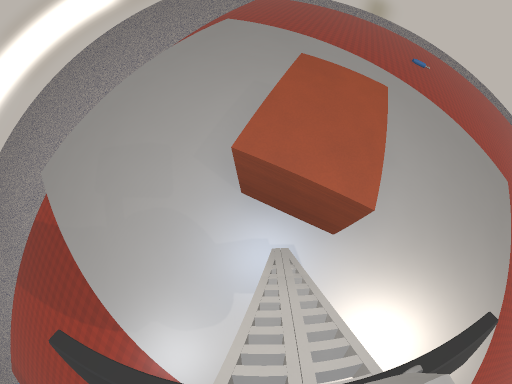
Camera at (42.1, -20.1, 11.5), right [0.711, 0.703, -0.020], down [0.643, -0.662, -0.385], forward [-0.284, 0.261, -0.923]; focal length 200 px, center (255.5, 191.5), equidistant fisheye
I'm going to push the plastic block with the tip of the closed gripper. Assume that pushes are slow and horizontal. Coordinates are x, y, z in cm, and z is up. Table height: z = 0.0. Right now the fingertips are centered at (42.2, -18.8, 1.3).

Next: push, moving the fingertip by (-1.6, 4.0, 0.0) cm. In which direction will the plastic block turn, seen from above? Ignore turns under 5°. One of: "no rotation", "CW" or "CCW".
no rotation
